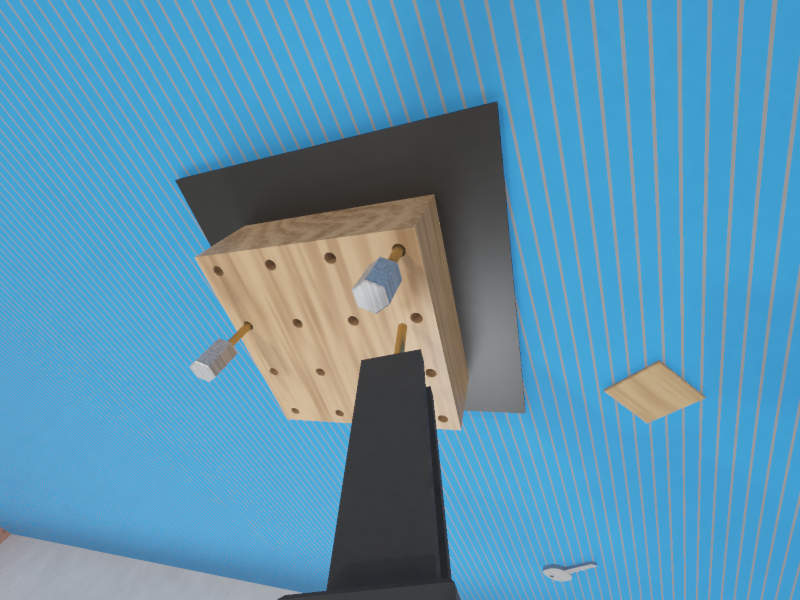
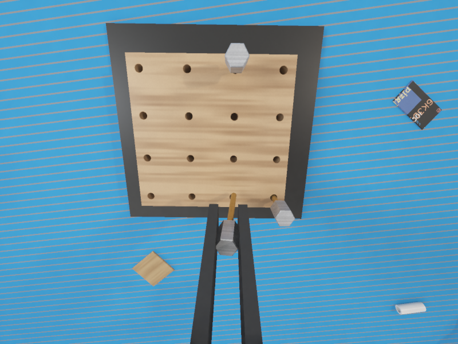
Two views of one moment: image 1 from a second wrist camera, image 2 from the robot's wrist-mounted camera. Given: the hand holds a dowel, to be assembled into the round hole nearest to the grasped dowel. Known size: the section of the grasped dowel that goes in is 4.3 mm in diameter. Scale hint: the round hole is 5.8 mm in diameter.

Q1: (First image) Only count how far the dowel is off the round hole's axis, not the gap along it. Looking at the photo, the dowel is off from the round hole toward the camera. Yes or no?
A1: No
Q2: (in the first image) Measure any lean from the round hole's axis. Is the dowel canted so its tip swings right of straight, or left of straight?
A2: Left
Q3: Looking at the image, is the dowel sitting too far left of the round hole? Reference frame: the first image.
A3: Yes
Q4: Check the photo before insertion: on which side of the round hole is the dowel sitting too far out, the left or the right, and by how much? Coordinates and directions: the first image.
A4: The left, 4 mm
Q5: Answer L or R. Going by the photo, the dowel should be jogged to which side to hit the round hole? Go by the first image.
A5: R
